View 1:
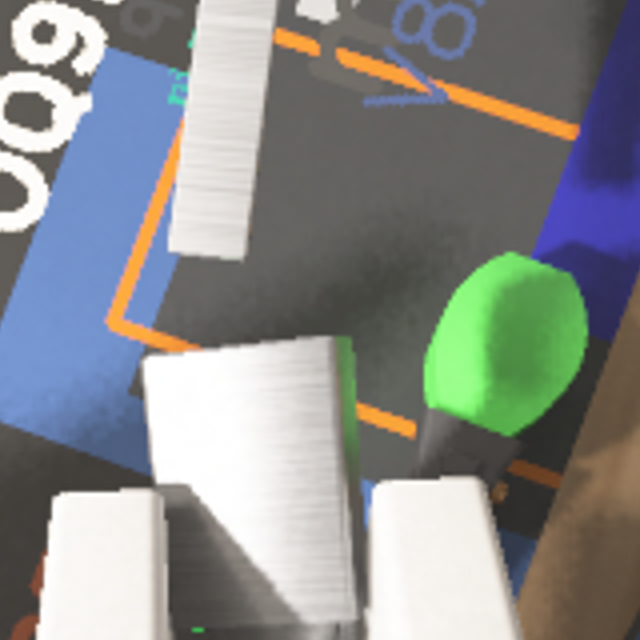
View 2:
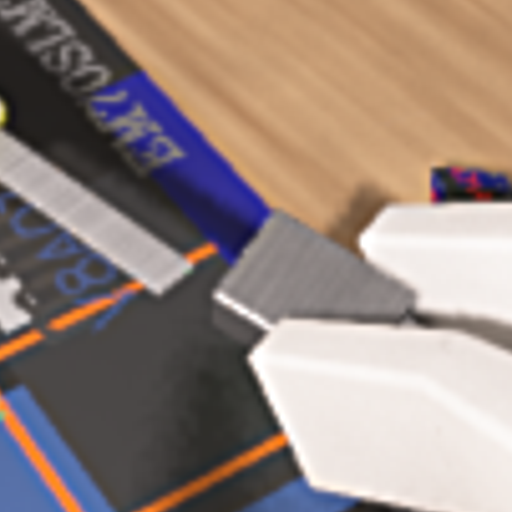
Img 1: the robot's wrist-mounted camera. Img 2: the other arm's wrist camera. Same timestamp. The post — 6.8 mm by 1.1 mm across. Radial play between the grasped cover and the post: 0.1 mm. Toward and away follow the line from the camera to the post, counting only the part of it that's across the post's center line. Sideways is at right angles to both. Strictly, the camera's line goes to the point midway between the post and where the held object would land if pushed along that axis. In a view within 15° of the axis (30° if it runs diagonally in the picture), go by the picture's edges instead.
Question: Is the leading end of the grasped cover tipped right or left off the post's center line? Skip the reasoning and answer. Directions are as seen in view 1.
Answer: Left
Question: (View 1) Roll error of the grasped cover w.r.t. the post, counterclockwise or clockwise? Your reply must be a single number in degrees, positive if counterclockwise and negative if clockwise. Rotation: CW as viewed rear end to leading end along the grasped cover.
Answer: 10.9
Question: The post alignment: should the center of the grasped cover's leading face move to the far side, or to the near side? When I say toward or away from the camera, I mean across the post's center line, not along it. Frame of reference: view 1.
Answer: Far side
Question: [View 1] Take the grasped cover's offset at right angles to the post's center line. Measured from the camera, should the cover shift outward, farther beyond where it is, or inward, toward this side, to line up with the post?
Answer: Outward
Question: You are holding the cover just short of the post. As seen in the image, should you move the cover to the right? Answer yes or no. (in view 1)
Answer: No
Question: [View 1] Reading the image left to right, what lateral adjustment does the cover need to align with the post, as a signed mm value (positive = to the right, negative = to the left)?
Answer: -4.3 mm
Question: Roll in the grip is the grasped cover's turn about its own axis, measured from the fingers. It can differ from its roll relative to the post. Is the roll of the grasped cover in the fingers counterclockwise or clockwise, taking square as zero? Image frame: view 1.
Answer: Counterclockwise
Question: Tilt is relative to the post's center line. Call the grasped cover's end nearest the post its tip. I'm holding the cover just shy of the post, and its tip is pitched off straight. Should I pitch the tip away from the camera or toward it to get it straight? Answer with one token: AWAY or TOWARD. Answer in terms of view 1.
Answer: AWAY
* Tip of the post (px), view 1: [206, 256]
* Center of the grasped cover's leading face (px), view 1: [247, 345]
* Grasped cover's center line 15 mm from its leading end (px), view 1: [263, 530]
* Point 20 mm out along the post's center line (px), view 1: [176, 488]
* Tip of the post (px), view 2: [176, 280]
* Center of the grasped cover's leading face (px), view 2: [244, 265]
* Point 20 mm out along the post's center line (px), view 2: [283, 356]
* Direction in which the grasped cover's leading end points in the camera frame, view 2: [-0.84, -0.48, 0.26]
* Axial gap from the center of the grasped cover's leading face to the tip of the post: 8.6 mm
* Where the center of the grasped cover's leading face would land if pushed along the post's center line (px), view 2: [199, 234]
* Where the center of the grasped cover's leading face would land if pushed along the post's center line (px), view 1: [261, 240]
